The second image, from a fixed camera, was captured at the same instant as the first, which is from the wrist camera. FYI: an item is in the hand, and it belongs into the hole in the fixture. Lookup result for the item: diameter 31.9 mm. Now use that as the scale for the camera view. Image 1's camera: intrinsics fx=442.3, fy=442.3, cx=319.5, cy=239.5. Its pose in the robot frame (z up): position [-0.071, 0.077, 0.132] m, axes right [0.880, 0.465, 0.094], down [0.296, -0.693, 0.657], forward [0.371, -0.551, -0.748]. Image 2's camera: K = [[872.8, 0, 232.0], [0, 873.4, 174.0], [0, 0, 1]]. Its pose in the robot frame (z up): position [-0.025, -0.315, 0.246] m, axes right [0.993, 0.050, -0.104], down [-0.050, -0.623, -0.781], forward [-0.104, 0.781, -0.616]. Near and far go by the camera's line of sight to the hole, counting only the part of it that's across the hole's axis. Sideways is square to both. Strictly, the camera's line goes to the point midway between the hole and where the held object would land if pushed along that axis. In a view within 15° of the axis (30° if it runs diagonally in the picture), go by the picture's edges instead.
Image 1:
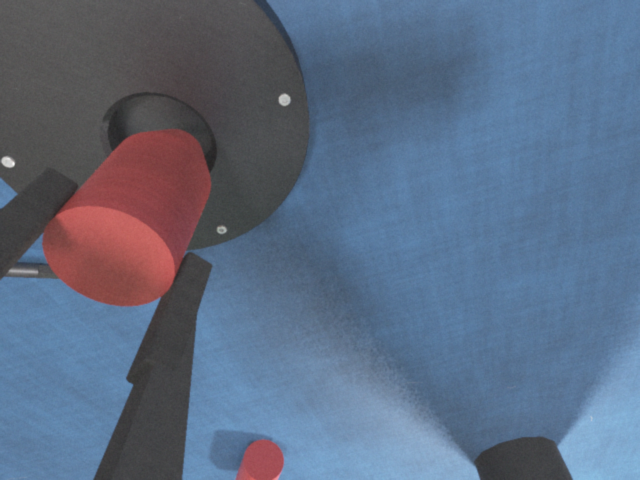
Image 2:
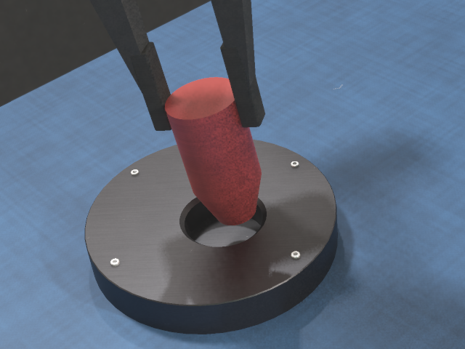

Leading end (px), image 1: (177, 152)
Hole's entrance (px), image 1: (160, 146)
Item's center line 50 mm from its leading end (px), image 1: (128, 231)
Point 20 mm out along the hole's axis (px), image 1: (149, 176)
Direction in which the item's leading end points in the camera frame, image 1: [0.01, -0.59, 0.81]
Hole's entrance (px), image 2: (222, 216)
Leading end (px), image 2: (236, 212)
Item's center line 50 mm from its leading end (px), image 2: (209, 122)
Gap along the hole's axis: 1.4 mm
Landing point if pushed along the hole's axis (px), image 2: (236, 214)
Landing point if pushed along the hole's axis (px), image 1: (178, 150)
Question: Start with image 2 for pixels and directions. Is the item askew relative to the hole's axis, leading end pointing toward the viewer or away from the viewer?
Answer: Toward
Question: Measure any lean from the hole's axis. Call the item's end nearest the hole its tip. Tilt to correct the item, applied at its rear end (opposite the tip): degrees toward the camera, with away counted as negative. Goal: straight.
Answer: 3°
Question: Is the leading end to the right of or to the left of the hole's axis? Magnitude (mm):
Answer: Right, 6.4 mm
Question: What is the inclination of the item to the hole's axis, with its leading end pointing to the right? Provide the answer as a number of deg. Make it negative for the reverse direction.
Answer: 7
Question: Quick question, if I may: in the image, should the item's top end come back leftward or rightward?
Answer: It should come back 7° rightward.
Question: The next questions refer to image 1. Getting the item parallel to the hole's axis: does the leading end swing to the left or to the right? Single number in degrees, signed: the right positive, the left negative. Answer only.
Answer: -8
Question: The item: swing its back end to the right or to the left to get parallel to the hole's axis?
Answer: Right
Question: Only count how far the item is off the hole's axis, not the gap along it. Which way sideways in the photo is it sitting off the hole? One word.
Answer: right
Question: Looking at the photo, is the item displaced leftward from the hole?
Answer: No
